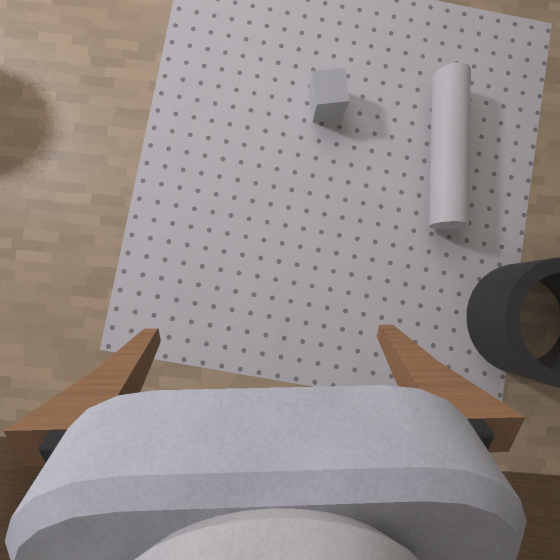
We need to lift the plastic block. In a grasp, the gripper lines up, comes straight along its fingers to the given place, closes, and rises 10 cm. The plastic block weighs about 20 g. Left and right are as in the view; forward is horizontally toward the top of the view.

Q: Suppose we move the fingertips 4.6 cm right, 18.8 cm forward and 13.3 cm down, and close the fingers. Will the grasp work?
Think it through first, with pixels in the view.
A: Open fingertips: (270, 97) and (375, 97)
Their height above the table: 1.5 cm
Way in: clear.
The fingers overlap it by 1.7 cm from their tips.
Width at the pads: 2.7 cm
Once gripped, the pads press on it head-on.
Weight: about 20 g
Center of mass: (328, 96)
The pads can hold that.
Answer: Yes

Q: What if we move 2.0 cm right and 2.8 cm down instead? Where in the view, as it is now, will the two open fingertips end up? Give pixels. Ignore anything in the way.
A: (219, 328) and (398, 325)

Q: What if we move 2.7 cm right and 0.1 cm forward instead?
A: (224, 332) and (439, 329)
